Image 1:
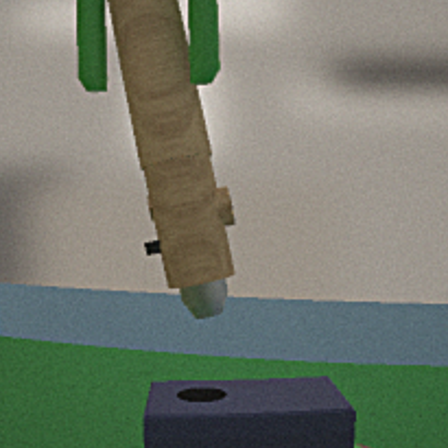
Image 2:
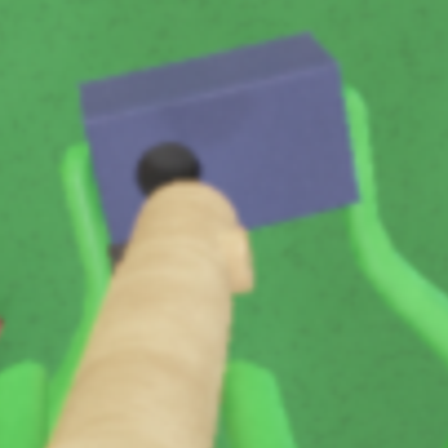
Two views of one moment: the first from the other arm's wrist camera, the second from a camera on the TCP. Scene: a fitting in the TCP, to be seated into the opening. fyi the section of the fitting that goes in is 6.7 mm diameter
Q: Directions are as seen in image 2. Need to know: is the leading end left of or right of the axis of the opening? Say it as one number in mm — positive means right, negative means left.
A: 1.1

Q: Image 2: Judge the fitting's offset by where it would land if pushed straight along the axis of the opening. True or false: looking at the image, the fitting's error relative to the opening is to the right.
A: True

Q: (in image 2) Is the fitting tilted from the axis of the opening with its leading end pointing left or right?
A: Right

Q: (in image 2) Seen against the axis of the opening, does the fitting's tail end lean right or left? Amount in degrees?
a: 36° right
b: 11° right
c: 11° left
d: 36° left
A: c

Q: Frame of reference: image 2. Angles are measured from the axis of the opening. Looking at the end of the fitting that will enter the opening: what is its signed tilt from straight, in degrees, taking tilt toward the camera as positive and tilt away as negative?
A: -4°

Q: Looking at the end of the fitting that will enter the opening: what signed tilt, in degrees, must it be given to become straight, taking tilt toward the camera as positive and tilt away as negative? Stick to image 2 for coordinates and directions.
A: 4°

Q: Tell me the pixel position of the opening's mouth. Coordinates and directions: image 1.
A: (201, 394)

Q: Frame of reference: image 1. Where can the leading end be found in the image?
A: (208, 315)

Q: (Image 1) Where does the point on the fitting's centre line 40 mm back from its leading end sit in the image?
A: (151, 41)

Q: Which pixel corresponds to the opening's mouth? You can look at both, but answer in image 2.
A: (168, 173)

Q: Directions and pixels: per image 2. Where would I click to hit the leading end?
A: (191, 212)

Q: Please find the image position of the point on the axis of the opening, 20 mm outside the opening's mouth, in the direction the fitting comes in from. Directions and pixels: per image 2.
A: (189, 244)

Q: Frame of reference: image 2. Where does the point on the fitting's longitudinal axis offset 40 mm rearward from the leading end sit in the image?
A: (141, 411)

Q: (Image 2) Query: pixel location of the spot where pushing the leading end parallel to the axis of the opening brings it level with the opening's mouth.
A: (179, 174)

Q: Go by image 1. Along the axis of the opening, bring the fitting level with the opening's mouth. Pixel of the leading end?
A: (209, 395)
